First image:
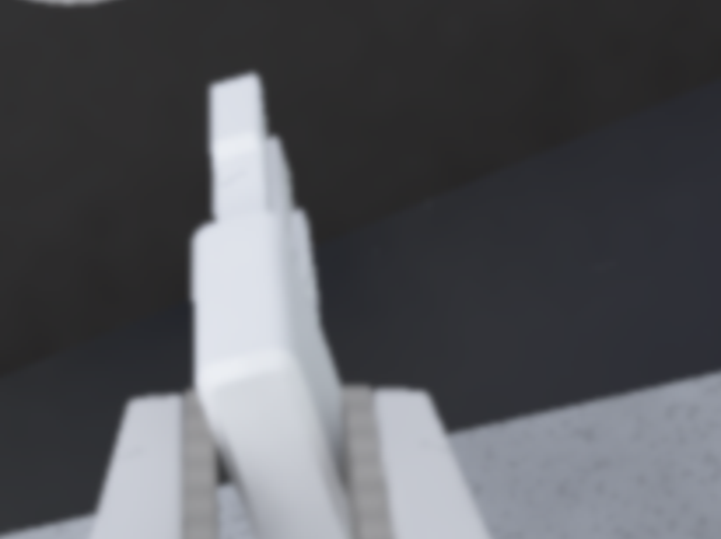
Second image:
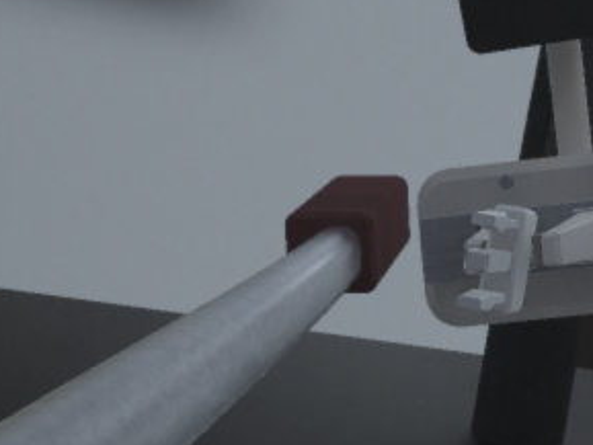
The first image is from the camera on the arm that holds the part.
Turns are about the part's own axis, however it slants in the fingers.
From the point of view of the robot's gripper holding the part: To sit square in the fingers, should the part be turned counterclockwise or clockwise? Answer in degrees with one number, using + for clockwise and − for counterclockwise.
+15
